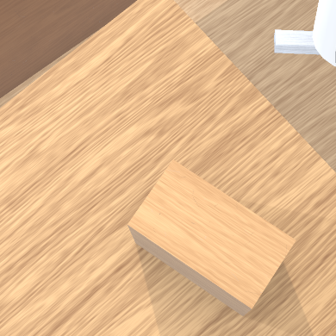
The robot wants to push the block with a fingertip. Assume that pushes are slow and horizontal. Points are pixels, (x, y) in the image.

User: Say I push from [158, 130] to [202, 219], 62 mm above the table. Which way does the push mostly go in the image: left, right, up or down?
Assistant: down

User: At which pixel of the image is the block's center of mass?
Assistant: [209, 241]

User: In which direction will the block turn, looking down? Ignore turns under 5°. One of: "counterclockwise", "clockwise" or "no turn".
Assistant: no turn
